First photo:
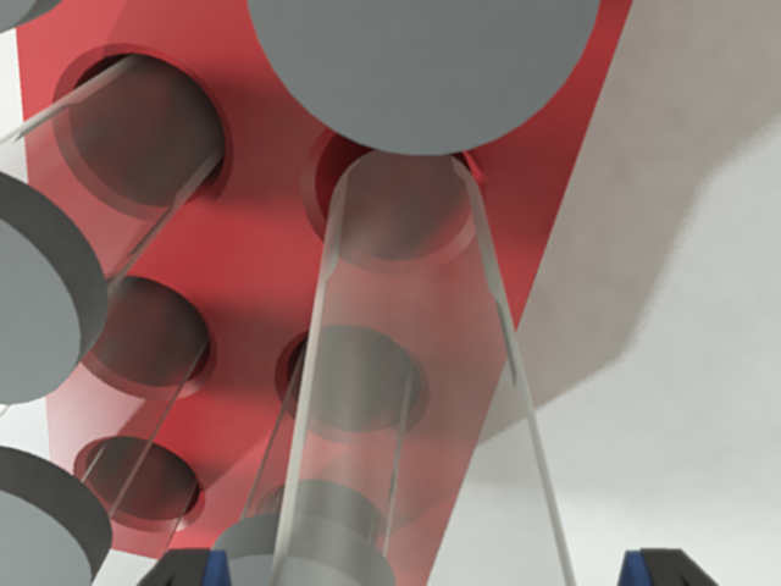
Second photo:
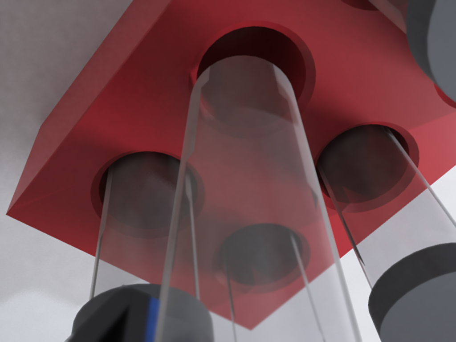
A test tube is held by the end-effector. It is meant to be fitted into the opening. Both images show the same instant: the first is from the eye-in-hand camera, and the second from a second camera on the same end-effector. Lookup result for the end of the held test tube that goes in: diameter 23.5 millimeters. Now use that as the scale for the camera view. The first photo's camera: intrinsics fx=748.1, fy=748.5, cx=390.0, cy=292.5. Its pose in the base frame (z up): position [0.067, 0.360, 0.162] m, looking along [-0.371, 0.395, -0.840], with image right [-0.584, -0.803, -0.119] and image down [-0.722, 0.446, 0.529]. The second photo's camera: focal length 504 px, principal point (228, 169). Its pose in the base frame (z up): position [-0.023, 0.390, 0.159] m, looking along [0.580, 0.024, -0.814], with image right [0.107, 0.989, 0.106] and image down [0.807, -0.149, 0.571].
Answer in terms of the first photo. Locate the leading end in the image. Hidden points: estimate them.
(406, 213)

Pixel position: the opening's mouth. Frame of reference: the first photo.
(392, 195)

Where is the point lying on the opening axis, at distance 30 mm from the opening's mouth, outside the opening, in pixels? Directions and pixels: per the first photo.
(365, 289)

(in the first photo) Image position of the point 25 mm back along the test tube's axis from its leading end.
(409, 300)

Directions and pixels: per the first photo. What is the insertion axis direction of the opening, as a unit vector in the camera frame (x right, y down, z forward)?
[0.12, -0.53, 0.84]

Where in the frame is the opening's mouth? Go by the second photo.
(252, 83)

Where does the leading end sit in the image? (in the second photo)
(242, 104)

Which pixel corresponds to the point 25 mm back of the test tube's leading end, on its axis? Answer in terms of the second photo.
(245, 161)

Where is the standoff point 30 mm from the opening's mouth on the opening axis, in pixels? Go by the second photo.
(275, 150)

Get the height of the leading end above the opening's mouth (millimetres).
10

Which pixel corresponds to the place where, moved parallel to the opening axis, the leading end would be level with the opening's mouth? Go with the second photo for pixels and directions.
(236, 84)

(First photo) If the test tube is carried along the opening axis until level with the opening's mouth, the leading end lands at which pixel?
(412, 186)

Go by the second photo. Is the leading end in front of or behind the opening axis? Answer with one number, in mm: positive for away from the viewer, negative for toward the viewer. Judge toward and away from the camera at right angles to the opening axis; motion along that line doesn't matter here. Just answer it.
-1

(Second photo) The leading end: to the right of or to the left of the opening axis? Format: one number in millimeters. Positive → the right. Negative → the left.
-4

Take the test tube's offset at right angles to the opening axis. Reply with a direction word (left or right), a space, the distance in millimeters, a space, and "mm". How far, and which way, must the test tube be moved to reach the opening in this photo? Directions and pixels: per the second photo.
right 4 mm

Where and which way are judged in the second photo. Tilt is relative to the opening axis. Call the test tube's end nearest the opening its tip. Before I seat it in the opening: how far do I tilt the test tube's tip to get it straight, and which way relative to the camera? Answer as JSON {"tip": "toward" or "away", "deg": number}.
{"tip": "toward", "deg": 4.8}

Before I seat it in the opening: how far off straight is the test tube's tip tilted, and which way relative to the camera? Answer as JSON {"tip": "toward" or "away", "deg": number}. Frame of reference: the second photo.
{"tip": "away", "deg": 4.8}

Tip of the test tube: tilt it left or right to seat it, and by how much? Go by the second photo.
Left by 4.9°
